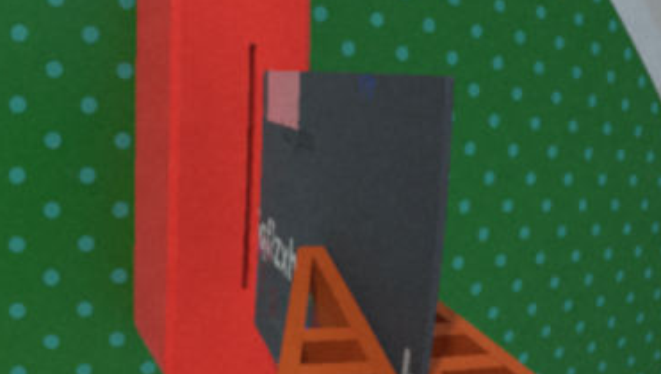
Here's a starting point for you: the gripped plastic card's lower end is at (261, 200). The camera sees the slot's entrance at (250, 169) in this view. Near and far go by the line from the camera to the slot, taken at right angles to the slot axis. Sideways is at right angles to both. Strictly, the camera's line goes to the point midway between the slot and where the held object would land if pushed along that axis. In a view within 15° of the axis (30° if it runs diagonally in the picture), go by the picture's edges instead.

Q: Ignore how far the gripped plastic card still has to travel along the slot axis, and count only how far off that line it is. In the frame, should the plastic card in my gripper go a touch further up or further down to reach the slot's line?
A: up
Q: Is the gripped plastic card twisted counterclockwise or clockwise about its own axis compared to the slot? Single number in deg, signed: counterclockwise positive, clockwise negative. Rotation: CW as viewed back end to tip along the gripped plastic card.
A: 0
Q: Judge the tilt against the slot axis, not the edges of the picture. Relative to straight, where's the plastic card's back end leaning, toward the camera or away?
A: It's leaning toward the camera.
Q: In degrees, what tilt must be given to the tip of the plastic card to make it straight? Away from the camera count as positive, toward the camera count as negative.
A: -9°
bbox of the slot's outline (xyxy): [242, 47, 256, 286]
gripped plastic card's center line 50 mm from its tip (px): (329, 260)
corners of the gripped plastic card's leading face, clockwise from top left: (263, 77), (267, 77), (258, 317), (253, 317)
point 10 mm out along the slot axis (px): (267, 176)
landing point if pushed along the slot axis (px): (248, 194)
